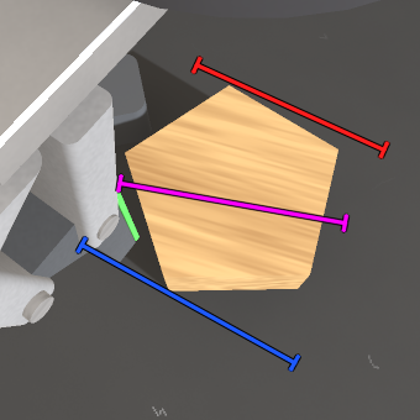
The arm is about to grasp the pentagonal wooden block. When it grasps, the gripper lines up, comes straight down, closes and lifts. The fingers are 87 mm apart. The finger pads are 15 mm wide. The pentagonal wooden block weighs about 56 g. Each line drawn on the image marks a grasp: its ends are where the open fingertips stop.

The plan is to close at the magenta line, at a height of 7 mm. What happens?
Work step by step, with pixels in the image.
Open fingertips: (119, 183) and (345, 223)
Way in: clear.
The fingers overlap it by 17 mm from their tips.
Width at the pads: 73 mm
Once gripped, the pads press on it head-on.
Weight: about 56 g
Center of mass: (231, 195), 5 mm horizontally from the middle of where it's gripped
The pads can hold that.
Answer: It's held firmly, and lifts cleanly.
